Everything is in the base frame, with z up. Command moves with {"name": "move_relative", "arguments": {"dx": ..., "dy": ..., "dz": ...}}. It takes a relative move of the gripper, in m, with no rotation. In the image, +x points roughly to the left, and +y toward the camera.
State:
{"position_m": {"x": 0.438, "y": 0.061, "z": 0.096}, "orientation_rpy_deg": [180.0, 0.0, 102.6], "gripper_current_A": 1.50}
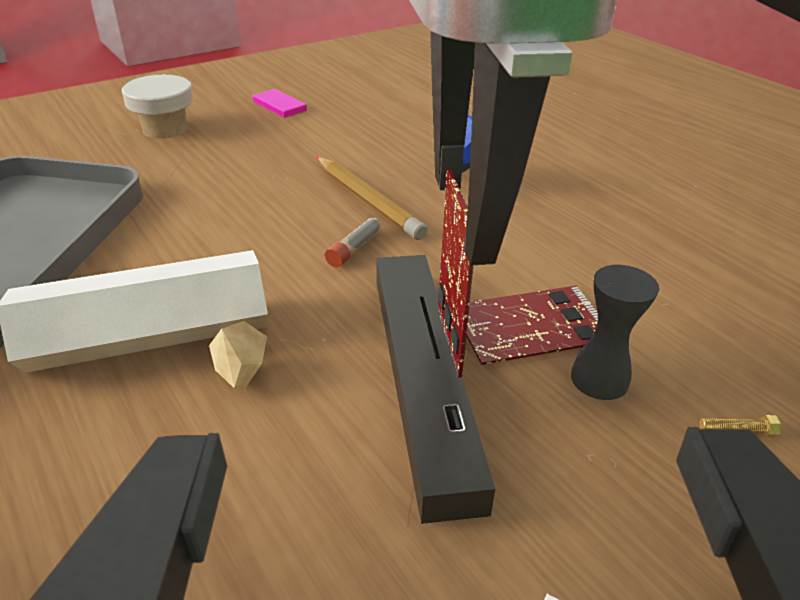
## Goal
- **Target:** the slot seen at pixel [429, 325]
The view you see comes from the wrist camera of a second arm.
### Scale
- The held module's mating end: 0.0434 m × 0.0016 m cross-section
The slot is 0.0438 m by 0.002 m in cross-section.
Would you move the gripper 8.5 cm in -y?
{"name": "move_relative", "arguments": {"dx": 0.000, "dy": -0.085, "dz": 0.000}}

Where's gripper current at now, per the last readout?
1.50 A
